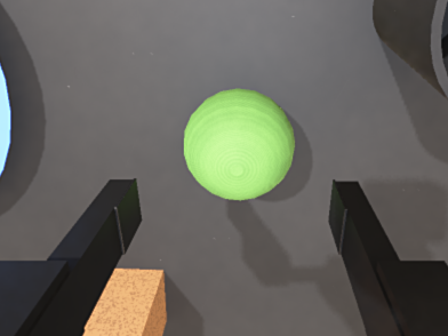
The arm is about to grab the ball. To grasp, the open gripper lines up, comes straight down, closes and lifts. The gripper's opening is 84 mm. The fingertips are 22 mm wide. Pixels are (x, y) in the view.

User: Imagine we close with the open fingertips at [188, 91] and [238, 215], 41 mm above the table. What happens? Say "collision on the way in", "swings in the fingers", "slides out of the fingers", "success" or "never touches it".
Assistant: success
